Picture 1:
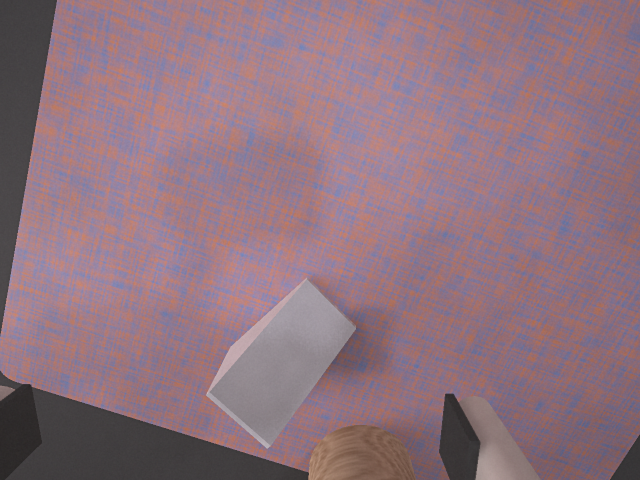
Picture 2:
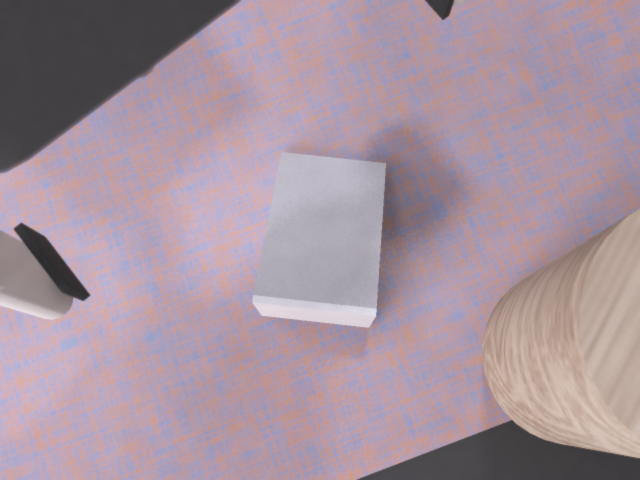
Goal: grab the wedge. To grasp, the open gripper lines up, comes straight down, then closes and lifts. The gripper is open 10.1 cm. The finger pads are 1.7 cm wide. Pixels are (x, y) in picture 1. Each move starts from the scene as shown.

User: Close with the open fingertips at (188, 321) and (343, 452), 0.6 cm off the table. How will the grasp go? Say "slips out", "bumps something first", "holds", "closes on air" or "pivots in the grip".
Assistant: bumps something first

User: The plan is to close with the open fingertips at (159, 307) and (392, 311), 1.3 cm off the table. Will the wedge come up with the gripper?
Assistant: No.
